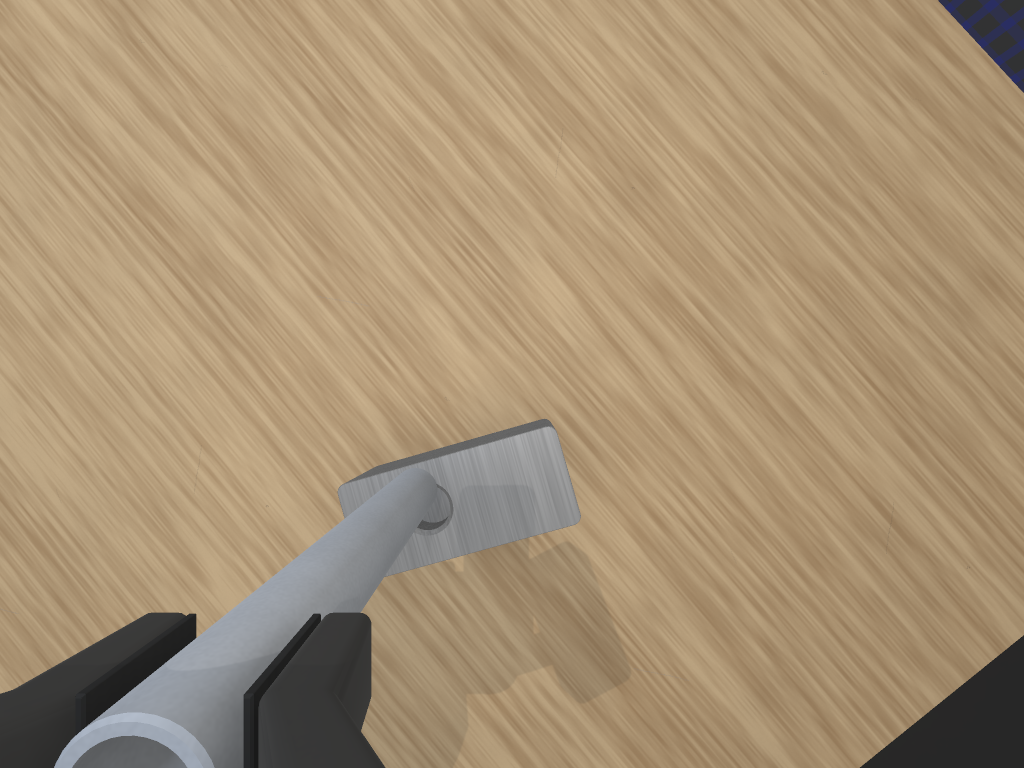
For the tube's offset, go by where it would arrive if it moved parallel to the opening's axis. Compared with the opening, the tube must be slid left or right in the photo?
Right

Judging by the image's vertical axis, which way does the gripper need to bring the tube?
Down

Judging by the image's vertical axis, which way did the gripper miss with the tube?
Up

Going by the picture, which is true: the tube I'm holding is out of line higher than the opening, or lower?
higher

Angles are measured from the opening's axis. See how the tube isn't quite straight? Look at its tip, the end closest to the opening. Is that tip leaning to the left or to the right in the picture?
Left

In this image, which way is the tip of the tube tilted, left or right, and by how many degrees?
Left, 2 degrees
